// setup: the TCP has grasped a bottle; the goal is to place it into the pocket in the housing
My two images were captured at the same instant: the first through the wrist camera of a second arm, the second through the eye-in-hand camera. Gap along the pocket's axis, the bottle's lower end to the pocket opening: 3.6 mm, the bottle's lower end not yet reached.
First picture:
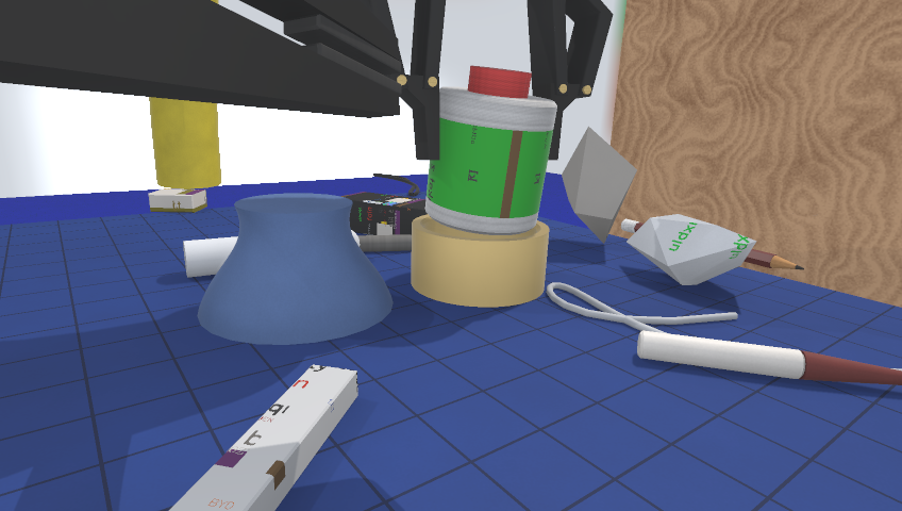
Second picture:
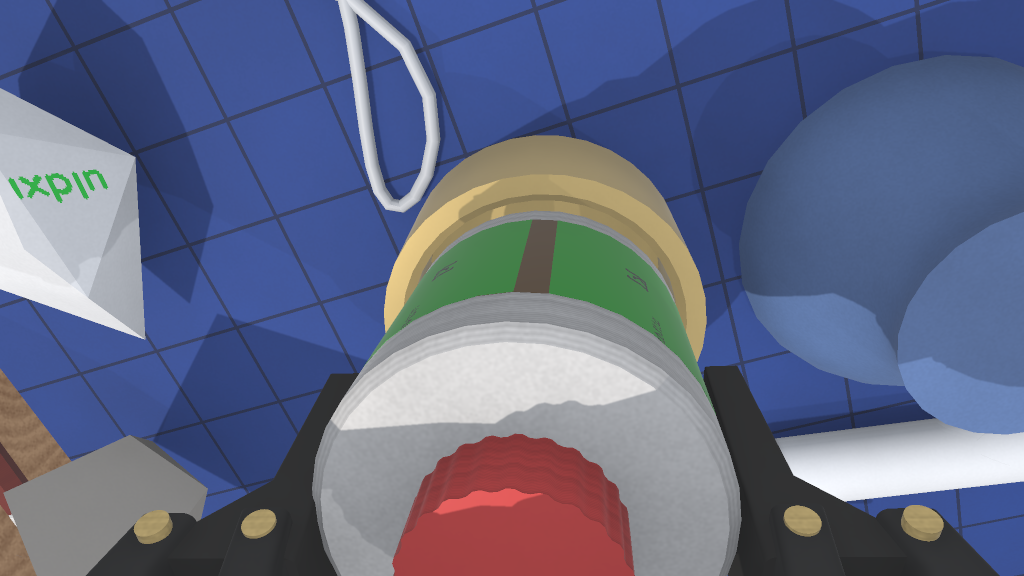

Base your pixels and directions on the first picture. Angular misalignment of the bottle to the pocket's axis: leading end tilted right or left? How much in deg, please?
4.8° left

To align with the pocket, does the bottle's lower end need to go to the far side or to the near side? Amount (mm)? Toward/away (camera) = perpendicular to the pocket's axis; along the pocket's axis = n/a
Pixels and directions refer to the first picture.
0.4 mm to the near side

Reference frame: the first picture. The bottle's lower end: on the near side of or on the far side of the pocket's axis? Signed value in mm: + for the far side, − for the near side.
0.4

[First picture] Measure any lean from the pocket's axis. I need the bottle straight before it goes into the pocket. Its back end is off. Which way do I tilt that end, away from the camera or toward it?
Away from the camera.

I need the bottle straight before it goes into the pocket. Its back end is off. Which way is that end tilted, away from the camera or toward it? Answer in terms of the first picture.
Toward the camera.
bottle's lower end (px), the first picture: (480, 217)
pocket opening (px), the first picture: (480, 224)
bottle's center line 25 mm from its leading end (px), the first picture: (486, 173)
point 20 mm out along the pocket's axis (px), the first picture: (482, 188)
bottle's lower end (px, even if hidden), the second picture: (543, 339)
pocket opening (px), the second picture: (543, 329)
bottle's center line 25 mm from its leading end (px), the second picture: (536, 390)
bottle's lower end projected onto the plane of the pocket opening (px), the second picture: (543, 331)
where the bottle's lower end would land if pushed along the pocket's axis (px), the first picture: (479, 224)
